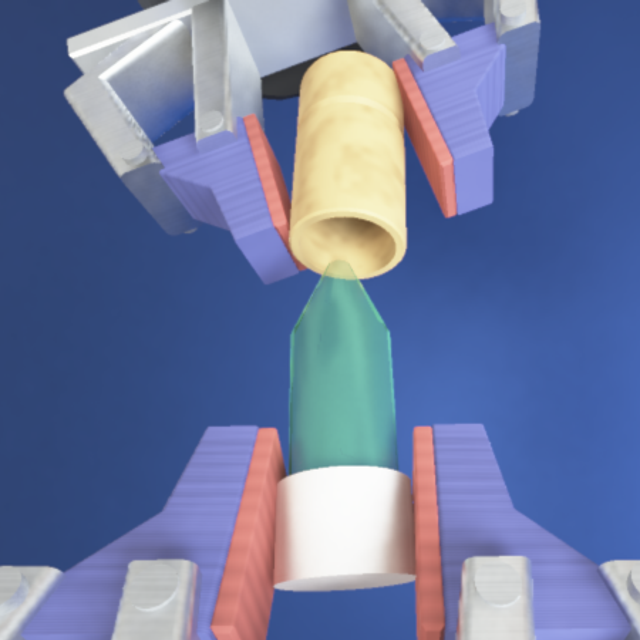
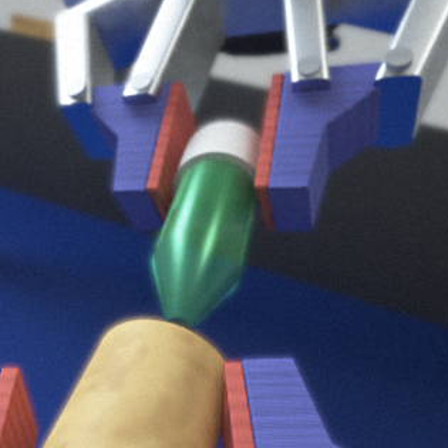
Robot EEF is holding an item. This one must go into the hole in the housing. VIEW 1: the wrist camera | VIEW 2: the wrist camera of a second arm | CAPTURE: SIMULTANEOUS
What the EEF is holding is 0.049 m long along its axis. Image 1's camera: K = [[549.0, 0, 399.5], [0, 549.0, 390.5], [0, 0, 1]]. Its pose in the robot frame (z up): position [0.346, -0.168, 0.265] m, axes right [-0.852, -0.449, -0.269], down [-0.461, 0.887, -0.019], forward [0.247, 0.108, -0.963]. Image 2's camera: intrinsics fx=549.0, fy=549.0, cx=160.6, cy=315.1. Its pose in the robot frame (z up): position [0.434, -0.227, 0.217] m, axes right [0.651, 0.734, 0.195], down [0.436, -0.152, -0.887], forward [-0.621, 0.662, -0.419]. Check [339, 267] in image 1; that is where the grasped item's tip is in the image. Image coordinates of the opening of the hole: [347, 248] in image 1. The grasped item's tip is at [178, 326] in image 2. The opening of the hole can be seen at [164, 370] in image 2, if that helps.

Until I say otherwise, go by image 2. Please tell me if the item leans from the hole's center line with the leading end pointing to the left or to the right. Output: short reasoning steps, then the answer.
Leading end at [178, 326]
30 mm back along its center line: [212, 213]
If it were straight, that would be at [222, 221]
The difference has a component of 12.5 px to the left
At about 5.36 px/mm, that's 12.5 / 5.36 = 2.3 mm
Its rear end leans asin(2.3 / 30) = 4° that way, so its leading end points to the right
So: Right
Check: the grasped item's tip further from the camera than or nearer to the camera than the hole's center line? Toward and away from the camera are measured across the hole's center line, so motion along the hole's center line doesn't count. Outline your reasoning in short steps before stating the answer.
Image 2: leading end at [178, 326], hole at [164, 370]
Image 1: leading end at [339, 267], hole at [347, 248]
Let g be the gap along the axis, d the offset away from image 2's camera, and s the offset to the right in image 2
s ≈ -0.5 mm
In image 2 it looks 6.8 mm out along the axis: 0.77 g - 0.64 d = 6.8
In image 1 it looks 3.0 mm out along the axis: 0.81 g + 0.5 d + 0.3 s = 3.0
Solving: g = 6.0 mm, d = -3.4 mm
So: Nearer
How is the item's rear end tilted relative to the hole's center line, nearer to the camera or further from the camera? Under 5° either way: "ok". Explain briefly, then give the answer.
Leading end at [178, 326]
30 mm back along its center line: [212, 213]
If it were straight, that would be at [222, 221]
The difference has a component of 4.0 px nearer to the camera
At about 4.57 px/mm, that's 4.0 / 4.57 = 0.9 mm
Its rear end leans asin(0.9 / 30) = 2° that way, so its leading end points further from the camera
So: ok
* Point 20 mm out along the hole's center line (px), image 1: [344, 353]
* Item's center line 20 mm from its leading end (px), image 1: [341, 376]
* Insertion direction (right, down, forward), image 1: [-0.01, -0.93, 0.36]
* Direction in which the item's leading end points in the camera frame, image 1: [-0.07, -0.91, 0.42]
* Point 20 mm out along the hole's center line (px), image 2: [198, 286]
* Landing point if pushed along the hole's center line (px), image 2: [167, 354]
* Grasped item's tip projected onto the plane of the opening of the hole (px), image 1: [340, 236]
